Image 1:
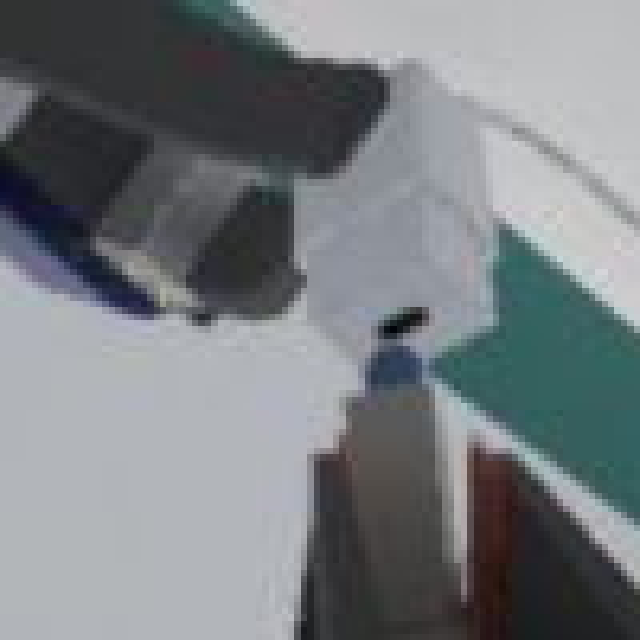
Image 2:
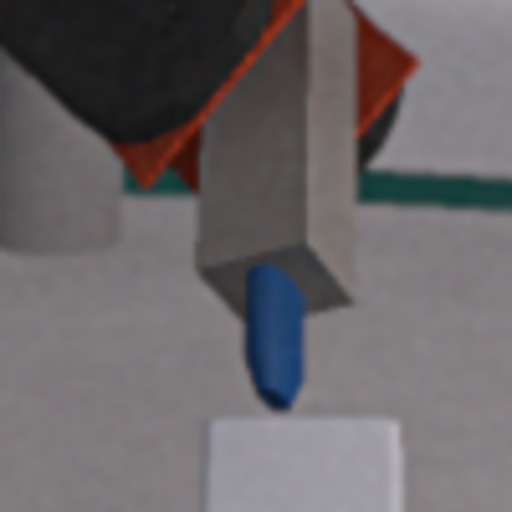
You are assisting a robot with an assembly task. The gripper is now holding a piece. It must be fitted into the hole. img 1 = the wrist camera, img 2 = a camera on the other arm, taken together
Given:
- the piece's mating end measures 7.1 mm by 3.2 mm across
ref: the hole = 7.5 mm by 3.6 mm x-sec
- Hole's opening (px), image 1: (401, 324)
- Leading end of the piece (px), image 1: (391, 350)
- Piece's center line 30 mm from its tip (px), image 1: (404, 549)
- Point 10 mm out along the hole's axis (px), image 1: (406, 383)
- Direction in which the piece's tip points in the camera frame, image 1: [0.00, -0.76, 0.64]
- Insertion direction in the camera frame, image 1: [0.00, -0.76, 0.64]
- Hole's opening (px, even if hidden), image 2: (303, 473)
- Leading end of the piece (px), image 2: (273, 401)
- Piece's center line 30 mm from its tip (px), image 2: (280, 107)
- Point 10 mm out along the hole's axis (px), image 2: (305, 363)
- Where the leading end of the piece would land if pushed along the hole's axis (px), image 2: (271, 473)
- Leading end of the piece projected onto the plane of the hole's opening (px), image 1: (388, 313)
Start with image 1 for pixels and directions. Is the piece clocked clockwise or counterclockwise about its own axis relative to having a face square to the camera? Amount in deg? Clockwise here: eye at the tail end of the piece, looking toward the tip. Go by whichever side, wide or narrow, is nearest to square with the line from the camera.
Unclear from this view: probably between 5° clockwise and 30° counterclockwise. A closer look or another angle would help.
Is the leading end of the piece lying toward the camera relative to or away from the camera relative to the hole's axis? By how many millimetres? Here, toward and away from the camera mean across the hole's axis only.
Toward, 2 mm
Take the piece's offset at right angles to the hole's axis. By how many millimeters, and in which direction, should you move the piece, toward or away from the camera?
2 mm away from the camera
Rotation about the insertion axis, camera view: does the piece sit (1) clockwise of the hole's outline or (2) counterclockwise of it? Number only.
1
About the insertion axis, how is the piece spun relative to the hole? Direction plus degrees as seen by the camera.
CW 23°
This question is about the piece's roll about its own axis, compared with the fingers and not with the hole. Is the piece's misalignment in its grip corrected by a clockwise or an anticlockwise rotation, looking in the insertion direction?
Clockwise
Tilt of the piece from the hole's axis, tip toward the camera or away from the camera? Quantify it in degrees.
0°
